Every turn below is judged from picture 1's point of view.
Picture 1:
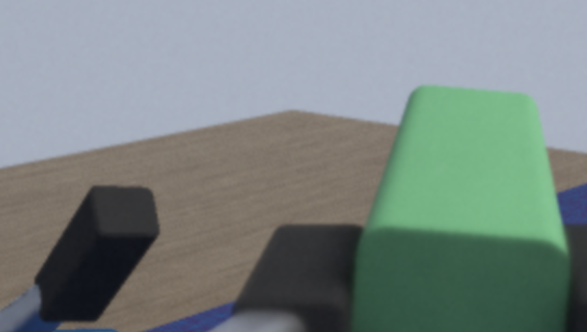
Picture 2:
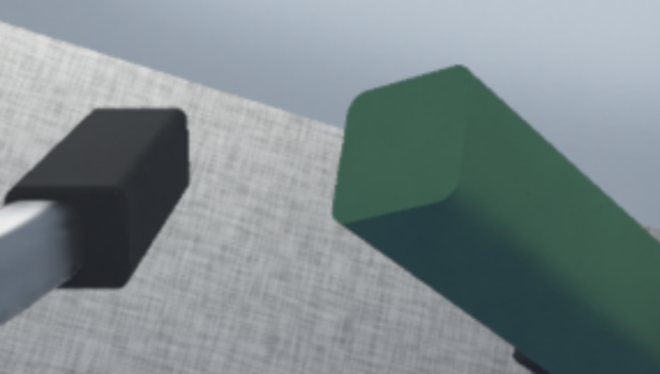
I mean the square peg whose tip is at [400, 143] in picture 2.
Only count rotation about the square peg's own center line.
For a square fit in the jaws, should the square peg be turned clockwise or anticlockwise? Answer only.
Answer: Anticlockwise
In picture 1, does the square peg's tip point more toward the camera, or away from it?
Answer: Away
